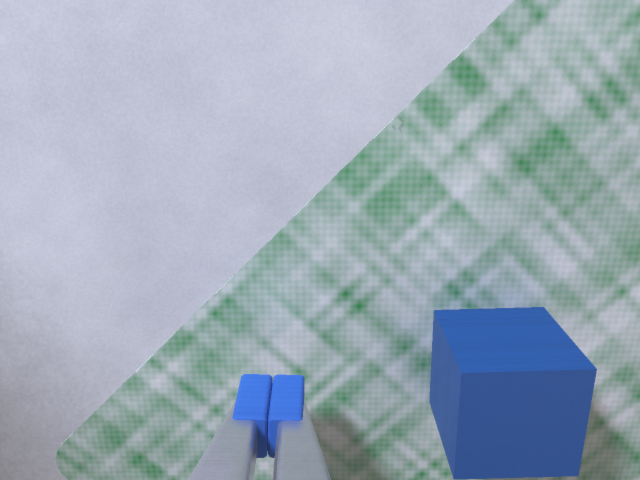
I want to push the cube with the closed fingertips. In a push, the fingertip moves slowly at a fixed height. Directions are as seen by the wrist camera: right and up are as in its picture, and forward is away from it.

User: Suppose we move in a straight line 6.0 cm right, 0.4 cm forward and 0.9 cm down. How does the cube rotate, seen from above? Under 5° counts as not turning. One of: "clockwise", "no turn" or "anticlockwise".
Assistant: anticlockwise

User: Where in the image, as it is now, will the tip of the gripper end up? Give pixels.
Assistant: (479, 421)
